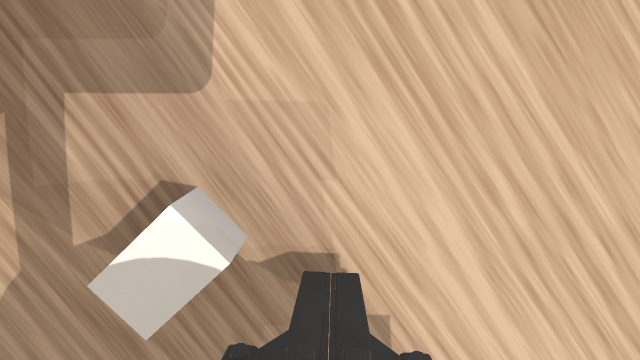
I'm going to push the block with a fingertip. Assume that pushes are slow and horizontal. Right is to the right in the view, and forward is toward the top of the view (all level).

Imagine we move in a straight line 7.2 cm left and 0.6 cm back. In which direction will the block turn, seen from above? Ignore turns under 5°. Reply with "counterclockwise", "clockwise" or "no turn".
clockwise
